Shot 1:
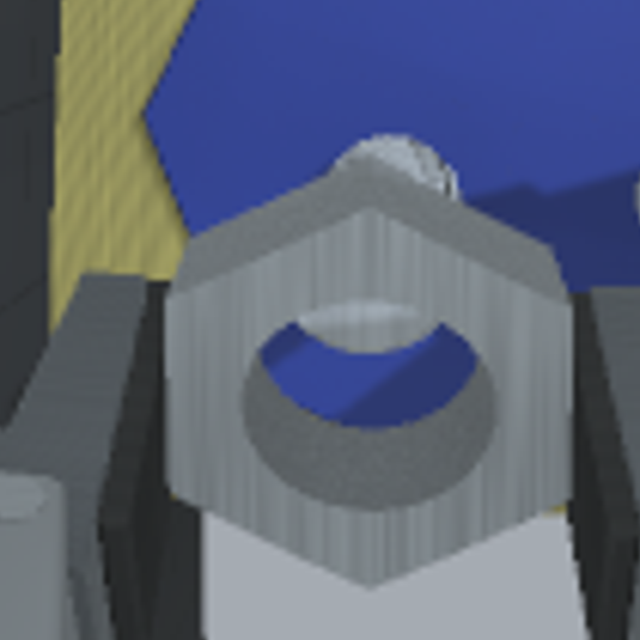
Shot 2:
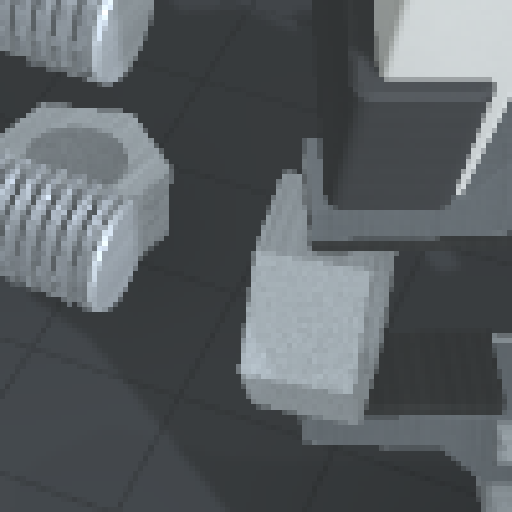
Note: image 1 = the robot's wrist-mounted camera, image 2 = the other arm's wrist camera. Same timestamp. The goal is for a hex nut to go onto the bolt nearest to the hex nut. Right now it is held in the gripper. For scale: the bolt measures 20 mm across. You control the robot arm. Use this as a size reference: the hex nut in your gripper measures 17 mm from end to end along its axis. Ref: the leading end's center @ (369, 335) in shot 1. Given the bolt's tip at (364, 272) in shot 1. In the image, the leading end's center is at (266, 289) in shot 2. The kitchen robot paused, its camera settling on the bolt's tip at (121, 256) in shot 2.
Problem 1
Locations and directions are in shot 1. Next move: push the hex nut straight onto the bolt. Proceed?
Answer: Not yet. Tilt the hex nut's rear end 3 degrees left and 10 degrees up in the image, pivoting on its leading end. Move the hex nut 1.8 mm left and 2.0 mm up in the image. Then slide it straight on.
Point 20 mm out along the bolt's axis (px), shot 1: (351, 307)
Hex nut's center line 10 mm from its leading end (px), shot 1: (369, 377)
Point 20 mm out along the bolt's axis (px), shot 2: (238, 297)
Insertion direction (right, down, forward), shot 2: [-0.89, -0.30, 0.34]
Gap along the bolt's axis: 23.7 mm
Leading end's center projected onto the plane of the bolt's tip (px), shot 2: (127, 240)
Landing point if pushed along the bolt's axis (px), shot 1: (382, 290)
